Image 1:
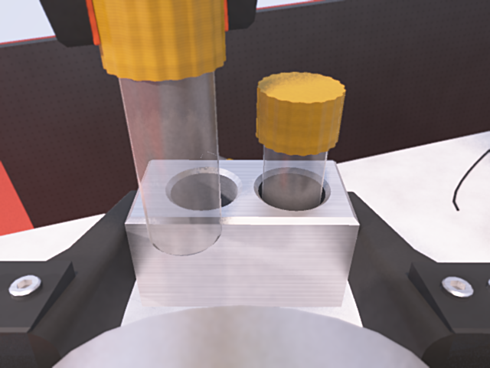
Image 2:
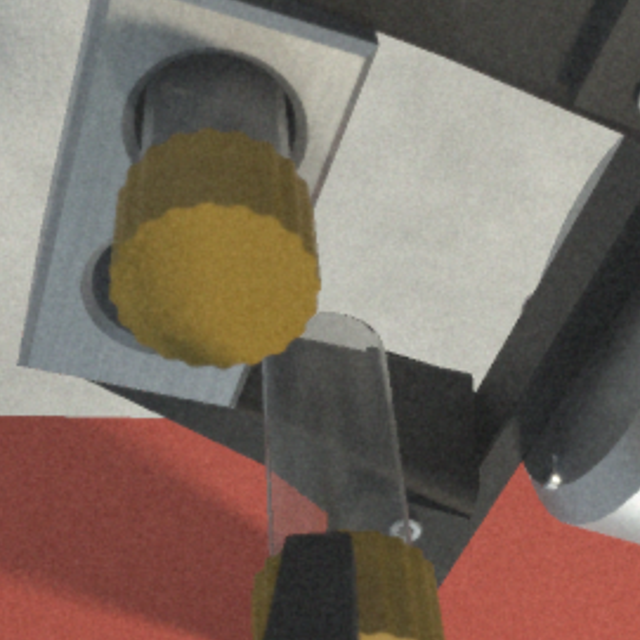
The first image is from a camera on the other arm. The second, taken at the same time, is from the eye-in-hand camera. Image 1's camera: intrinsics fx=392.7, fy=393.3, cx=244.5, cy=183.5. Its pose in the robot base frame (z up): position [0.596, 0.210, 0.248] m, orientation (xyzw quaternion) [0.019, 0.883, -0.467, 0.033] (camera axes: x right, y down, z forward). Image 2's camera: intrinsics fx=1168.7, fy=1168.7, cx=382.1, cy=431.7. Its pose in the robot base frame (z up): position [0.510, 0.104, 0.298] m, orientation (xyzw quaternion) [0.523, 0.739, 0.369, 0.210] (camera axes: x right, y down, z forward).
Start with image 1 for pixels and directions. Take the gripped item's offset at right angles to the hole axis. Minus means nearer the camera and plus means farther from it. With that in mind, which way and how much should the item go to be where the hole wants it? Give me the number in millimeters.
+20.9 mm

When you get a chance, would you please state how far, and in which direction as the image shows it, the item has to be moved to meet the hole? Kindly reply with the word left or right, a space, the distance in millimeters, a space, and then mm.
right 5.2 mm

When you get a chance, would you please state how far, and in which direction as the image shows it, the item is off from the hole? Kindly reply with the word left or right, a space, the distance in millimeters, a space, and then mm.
left 5.2 mm
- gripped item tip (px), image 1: (186, 232)
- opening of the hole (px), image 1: (204, 186)
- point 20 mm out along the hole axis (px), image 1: (200, 118)
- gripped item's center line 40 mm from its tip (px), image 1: (164, 46)
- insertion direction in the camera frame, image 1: [-0.01, 0.83, 0.56]
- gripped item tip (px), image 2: (323, 354)
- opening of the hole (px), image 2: (165, 293)
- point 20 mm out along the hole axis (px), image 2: (160, 404)
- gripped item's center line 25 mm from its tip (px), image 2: (336, 499)
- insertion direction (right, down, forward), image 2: [-0.10, -0.71, 0.70]
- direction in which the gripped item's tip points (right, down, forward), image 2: [-0.09, -0.72, 0.69]
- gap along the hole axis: 0.0025 m
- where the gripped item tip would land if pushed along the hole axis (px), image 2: (322, 341)
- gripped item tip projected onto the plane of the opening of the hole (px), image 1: (186, 241)

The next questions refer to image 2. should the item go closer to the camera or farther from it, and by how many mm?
closer to the camera, 8.5 mm

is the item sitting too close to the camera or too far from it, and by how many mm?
too far from the camera, 8.5 mm
